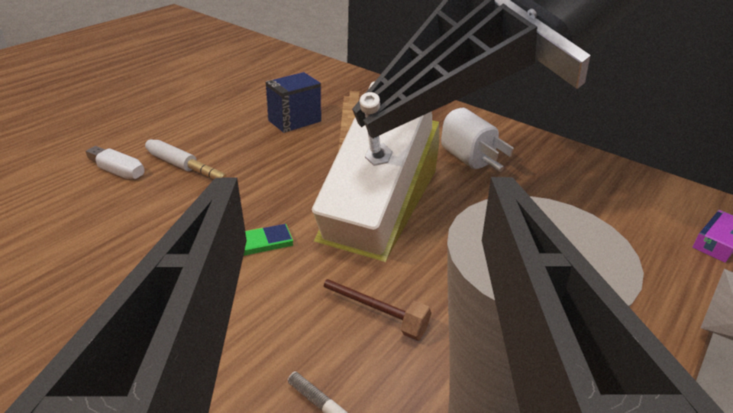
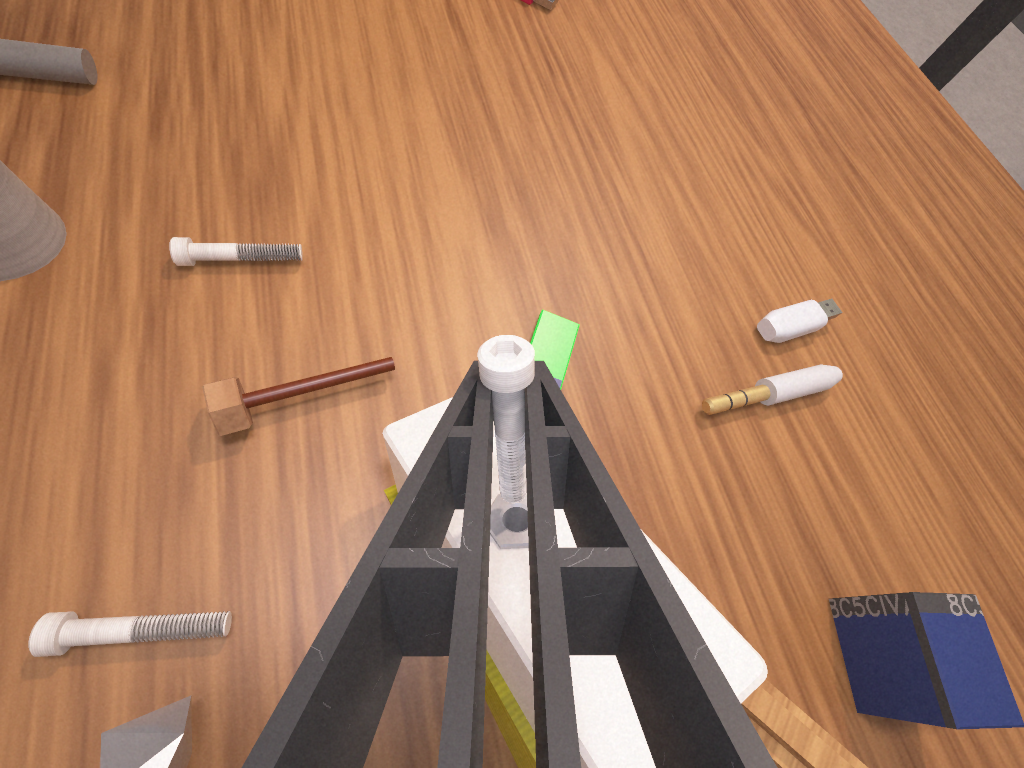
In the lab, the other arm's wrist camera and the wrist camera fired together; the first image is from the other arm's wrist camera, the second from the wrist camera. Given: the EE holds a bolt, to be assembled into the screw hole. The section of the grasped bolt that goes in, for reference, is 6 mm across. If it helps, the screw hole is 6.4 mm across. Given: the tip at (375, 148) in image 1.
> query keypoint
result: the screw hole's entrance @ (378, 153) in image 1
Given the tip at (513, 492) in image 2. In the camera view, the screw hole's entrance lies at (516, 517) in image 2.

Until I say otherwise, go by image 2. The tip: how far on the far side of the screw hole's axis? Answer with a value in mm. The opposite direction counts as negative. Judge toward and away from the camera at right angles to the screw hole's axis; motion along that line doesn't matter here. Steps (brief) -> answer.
Image 2: tip at (513, 492), screw hole at (516, 517)
Image 1: tip at (375, 148), screw hole at (378, 153)
Let g be the gap along the axis, d the offset away from image 2's camera, and s the offset to the right in image 2
s ≈ -0.8 mm
In image 2 it looks 5.2 mm out along the axis: 0.54 g + 0.84 d + 0.01 s = 5.2
In image 1 it looks 2.7 mm out along the axis: 0.6 g - 0.38 d + 0.7 s = 2.7
Solving: g = 6.7 mm, d = 1.9 mm
So: 1.9
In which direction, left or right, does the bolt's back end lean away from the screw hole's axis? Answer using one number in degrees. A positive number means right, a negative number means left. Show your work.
Tip at (513, 492)
30 mm back along its center line: (508, 393)
If it were straight, that would be at (514, 391)
The difference has a component of 6.1 px left
At about 5.71 px/mm, that's 6.1 / 5.71 = 1.1 mm
Its back end leans asin(1.1 / 30) = 2° that way, so its tip points right
So: -2
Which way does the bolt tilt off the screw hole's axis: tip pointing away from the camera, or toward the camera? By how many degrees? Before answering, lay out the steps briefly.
Tip at (513, 492)
30 mm back along its center line: (508, 393)
If it were straight, that would be at (514, 391)
The difference has a component of 1.5 px toward the camera
At about 3.94 px/mm, that's 1.5 / 3.94 = 0.4 mm
Its back end leans asin(0.4 / 30) = 1° that way, so its tip points away from the camera
So: Away, 1°
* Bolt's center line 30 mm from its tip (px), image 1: (370, 112)
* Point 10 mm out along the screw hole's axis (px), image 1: (376, 142)
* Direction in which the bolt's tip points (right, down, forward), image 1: [0.08, 0.50, 0.86]
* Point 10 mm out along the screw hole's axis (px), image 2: (517, 490)
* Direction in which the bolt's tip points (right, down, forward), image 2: [0.03, 0.73, 0.69]
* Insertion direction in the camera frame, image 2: [0.00, 0.74, 0.68]
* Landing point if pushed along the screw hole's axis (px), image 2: (513, 509)
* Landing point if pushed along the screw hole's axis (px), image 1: (376, 156)
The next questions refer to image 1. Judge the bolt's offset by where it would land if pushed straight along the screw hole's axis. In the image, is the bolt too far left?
Yes
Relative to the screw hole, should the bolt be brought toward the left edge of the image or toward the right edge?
It should be brought toward the right edge.
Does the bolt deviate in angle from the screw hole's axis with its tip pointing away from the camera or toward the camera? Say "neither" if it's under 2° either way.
neither
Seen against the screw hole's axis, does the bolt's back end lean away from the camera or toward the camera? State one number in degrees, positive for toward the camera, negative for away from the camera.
1
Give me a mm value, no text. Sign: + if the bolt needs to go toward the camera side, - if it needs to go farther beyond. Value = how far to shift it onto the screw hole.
-1.6
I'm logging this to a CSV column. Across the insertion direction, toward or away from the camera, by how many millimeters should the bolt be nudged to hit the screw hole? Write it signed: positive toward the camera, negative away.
-1.6
